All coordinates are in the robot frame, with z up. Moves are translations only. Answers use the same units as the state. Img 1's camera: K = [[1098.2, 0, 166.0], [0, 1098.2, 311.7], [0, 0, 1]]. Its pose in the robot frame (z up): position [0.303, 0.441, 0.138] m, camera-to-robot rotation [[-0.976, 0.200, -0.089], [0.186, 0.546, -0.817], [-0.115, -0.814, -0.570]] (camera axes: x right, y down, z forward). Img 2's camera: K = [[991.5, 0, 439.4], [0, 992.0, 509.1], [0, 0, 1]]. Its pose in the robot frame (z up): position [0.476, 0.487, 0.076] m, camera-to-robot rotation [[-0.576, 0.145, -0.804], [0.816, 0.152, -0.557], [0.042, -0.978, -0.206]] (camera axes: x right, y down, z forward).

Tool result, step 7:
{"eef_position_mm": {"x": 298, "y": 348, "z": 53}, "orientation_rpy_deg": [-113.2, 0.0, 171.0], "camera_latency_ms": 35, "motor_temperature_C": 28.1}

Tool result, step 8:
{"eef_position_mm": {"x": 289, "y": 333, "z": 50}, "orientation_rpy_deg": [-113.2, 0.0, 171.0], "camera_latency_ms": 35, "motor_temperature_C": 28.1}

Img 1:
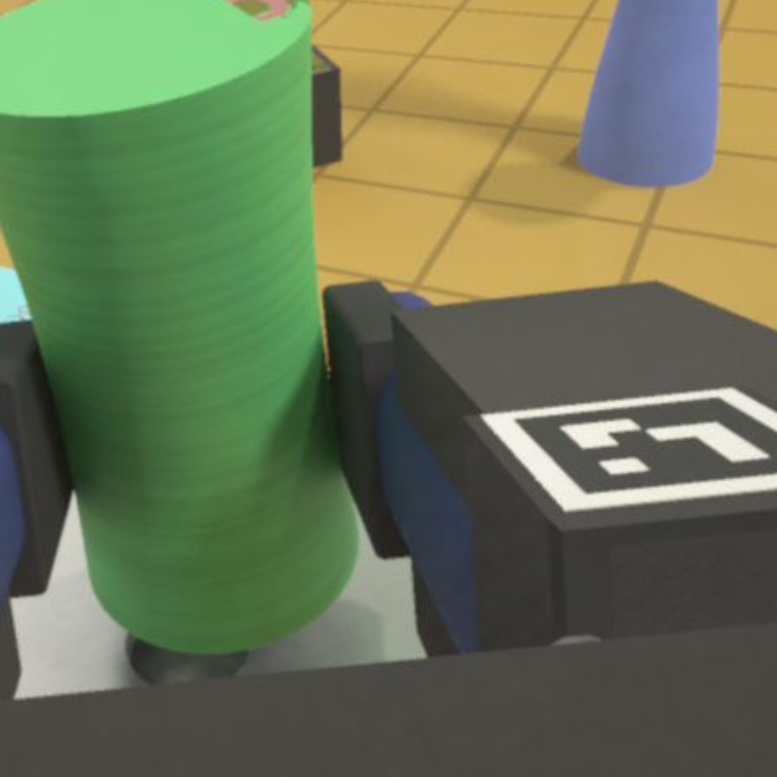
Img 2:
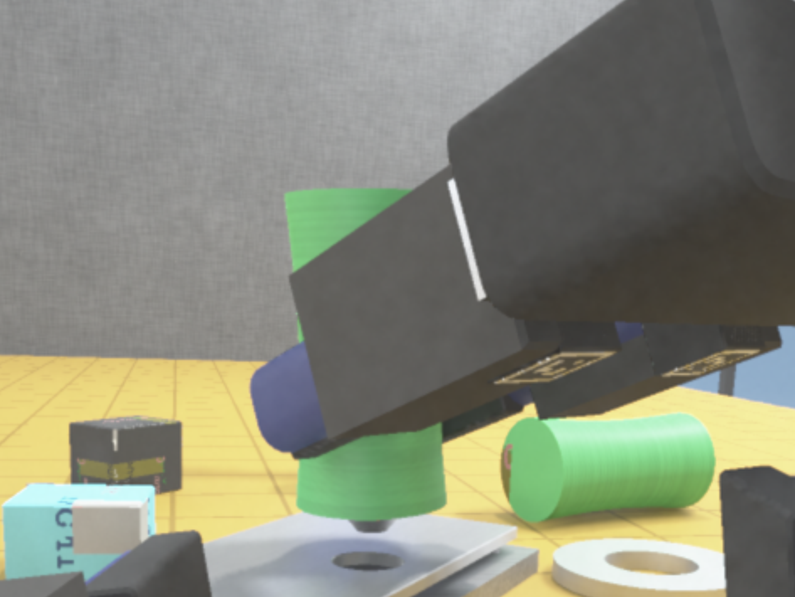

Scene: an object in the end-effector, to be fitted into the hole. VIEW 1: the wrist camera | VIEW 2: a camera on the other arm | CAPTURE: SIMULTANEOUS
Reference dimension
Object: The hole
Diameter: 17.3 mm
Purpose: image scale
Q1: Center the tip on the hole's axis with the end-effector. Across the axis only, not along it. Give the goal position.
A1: {"x": 296, "y": 338, "z": 50}
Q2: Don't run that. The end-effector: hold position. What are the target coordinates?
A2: {"x": 289, "y": 333, "z": 50}
